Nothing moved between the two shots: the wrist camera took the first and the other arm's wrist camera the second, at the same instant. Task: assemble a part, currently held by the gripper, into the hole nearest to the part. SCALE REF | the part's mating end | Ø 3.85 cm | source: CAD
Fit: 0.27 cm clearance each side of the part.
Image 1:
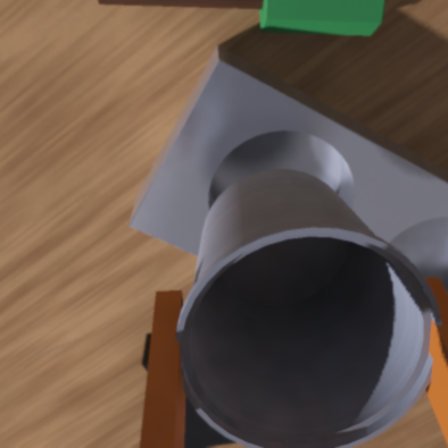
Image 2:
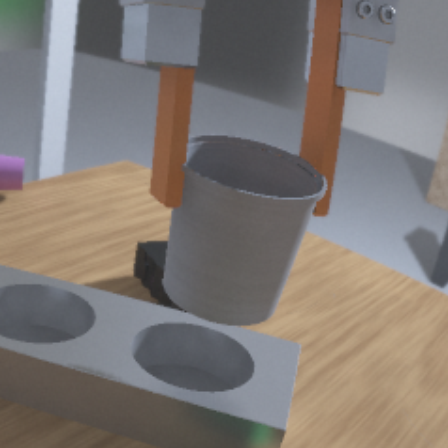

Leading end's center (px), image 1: (277, 240)
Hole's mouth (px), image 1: (281, 200)
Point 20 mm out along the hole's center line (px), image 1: (291, 233)
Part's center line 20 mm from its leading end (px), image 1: (288, 278)
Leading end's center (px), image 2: (220, 291)
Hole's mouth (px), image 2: (193, 354)
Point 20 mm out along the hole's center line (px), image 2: (204, 304)
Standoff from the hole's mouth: 25 mm
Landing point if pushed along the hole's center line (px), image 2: (205, 356)
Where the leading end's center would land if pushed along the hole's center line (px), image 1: (267, 197)

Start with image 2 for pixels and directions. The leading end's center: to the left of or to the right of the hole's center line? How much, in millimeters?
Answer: 4 mm right

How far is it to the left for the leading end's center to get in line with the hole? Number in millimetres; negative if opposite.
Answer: 4

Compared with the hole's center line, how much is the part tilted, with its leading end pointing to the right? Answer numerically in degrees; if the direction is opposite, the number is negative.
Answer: -2

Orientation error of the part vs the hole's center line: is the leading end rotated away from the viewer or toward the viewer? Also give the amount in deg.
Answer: 5 degrees away

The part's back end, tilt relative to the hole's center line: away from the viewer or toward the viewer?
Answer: Toward
